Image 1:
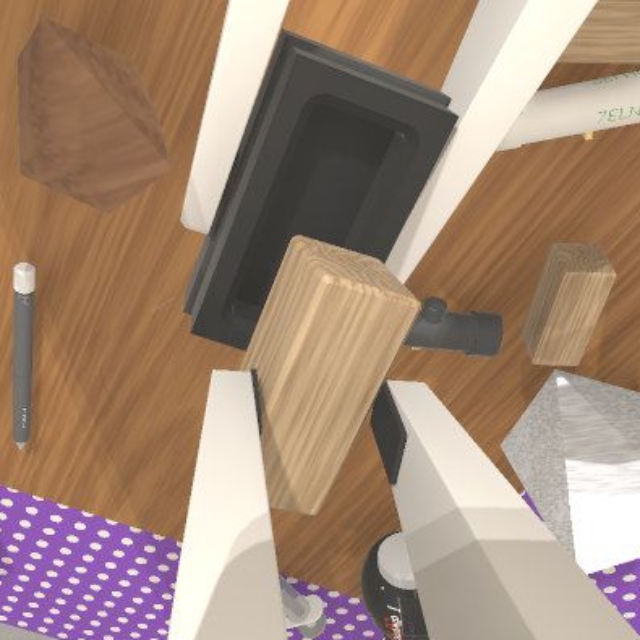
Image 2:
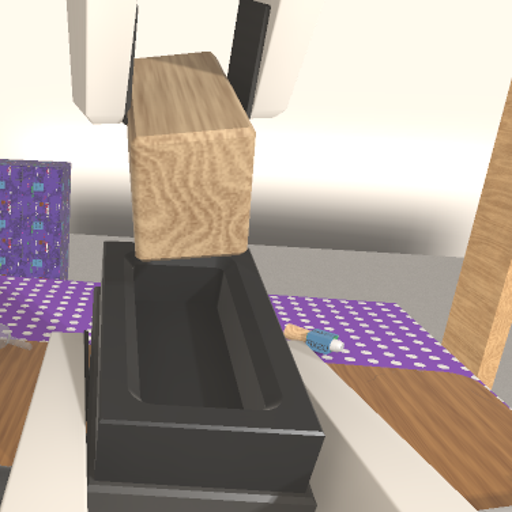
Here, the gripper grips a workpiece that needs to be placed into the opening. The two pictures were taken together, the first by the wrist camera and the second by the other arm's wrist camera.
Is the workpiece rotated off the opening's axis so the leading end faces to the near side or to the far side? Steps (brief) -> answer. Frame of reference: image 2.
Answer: Leading end at [179, 200]
20 mm back along its center line: [179, 88]
If it were straight, that would be at [194, 85]
The difference has a component of 2.4 px to the near side
At about 1.42 px/mm, that's 2.4 / 1.42 = 1.7 mm
Its tail end leans asin(1.7 / 20) = 5° that way, so its leading end points to the far side
=> Far side

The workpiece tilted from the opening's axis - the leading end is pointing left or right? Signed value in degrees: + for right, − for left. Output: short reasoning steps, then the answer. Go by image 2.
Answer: Leading end at [179, 200]
20 mm back along its center line: [179, 88]
If it were straight, that would be at [194, 85]
The difference has a component of 14.5 px left
At about 6.16 px/mm, that's 14.5 / 6.16 = 2.4 mm
Its tail end leans asin(2.4 / 20) = 7° that way, so its leading end points right
=> 7

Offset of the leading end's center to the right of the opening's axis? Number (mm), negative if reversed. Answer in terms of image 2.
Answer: -4.8

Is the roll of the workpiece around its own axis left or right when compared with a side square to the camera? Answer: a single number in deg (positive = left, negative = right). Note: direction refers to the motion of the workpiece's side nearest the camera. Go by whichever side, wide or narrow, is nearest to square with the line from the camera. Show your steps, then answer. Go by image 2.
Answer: Across its leading end, its midline runs from [136, 203] to [222, 197]
Square to the camera, that would run from [136, 202] to [222, 199]
So it's rolled about 5° right
=> -5

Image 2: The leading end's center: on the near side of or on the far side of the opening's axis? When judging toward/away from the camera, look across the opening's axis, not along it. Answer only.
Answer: Far side

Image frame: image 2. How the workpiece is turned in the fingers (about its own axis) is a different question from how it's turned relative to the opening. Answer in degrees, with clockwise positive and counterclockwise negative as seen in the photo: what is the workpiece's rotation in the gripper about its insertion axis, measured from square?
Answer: +15°

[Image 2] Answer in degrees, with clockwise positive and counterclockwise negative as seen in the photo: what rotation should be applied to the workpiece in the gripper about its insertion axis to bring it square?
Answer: -15°
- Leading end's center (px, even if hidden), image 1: [291, 352]
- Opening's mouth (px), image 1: [314, 234]
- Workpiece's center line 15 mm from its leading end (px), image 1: [312, 393]
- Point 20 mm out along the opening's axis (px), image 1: [328, 275]
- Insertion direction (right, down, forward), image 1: [0.02, -0.50, 0.87]
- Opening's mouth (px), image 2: [190, 315]
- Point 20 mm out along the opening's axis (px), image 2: [208, 204]
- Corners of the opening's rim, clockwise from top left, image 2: [133, 254], [224, 259], [270, 401], [141, 394]
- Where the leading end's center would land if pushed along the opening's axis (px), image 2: [170, 264]
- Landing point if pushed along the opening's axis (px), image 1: [286, 320]

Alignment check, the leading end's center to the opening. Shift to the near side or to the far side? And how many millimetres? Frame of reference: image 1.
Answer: Near side, 16.0 mm

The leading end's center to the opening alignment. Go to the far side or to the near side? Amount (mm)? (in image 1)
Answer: Near side, 16.0 mm
